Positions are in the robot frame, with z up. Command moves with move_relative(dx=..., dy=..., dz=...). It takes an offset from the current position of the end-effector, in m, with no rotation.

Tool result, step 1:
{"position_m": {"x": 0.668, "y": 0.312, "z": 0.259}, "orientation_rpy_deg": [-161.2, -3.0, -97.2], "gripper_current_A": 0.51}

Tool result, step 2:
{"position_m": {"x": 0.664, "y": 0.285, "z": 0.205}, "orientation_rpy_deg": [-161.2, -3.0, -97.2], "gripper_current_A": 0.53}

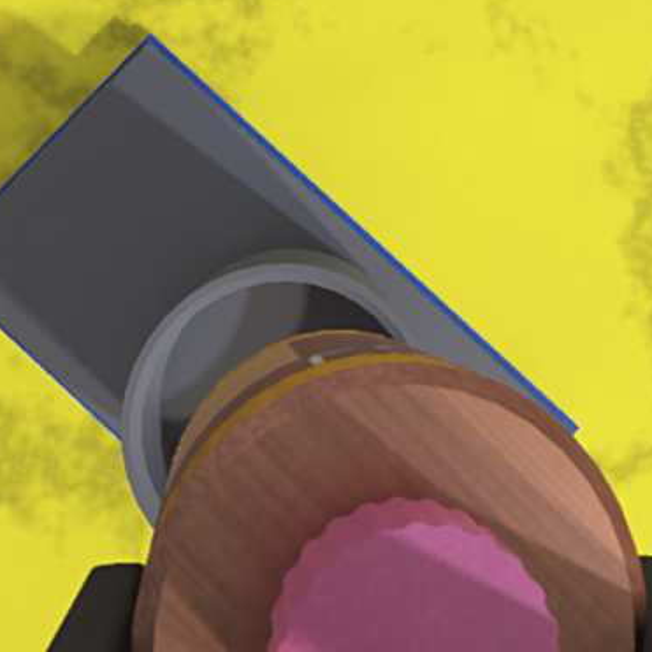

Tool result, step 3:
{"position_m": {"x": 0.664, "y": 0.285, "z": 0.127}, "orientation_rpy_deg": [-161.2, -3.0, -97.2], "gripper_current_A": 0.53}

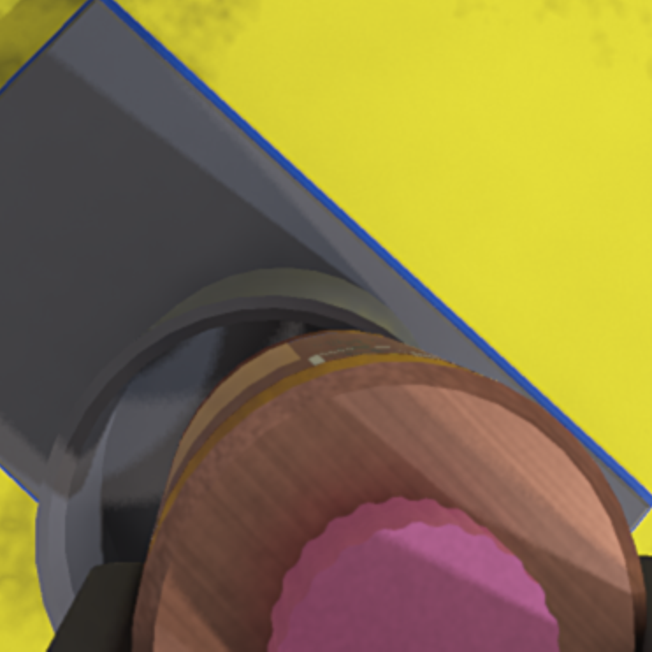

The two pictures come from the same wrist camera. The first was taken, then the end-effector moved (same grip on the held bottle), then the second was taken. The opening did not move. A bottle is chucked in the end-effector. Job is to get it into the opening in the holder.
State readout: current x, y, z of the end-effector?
{"x": 0.664, "y": 0.285, "z": 0.127}
